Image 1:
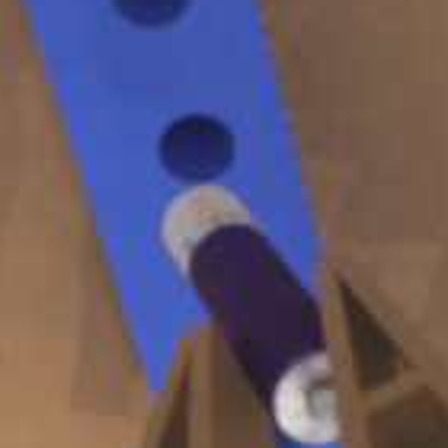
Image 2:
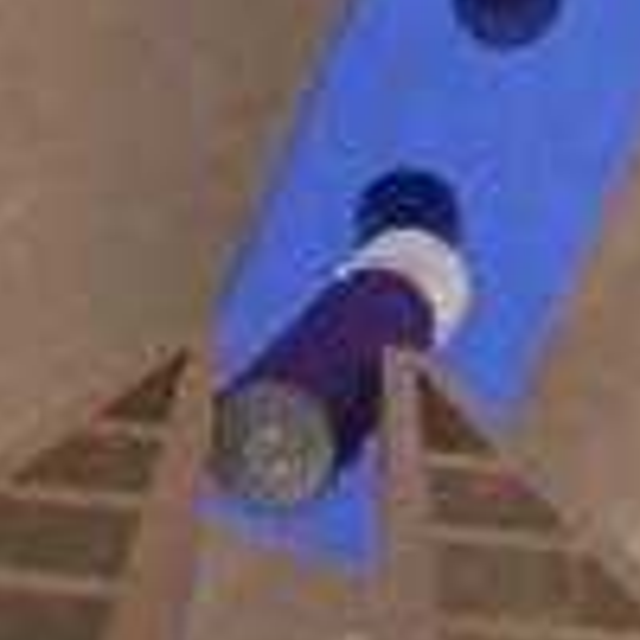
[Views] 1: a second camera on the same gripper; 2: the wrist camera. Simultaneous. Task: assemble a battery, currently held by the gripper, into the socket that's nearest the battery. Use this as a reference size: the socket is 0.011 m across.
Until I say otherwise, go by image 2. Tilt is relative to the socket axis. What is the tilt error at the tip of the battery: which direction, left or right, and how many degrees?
Right, 14°
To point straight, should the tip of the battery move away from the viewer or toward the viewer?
toward
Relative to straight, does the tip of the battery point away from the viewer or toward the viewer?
away
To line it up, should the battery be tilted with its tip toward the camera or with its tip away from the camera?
Tilt it 3° with its tip toward the camera.
